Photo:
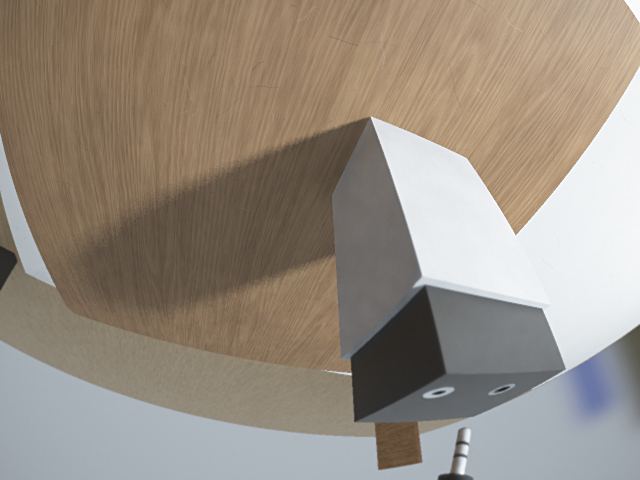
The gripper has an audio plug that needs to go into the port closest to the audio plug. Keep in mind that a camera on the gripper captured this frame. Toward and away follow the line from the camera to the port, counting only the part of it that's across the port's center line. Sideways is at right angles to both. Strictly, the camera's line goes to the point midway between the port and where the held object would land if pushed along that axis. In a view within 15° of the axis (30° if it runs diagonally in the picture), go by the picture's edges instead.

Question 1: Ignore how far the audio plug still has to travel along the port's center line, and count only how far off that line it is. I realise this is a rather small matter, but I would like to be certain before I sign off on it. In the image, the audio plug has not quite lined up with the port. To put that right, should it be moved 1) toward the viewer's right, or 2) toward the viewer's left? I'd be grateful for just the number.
2
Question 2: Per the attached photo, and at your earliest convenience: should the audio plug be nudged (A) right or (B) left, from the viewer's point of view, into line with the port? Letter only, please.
B
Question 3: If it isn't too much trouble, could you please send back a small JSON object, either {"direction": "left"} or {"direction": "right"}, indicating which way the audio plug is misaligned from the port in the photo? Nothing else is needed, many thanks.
{"direction": "right"}
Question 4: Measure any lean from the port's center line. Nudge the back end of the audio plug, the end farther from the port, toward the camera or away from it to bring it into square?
Away from it
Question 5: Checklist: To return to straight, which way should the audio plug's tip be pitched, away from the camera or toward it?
The tip should be pitched 19° toward the camera.
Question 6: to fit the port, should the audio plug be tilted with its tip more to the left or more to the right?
left
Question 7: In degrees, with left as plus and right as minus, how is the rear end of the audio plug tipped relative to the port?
+17°
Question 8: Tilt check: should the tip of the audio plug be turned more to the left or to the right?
left
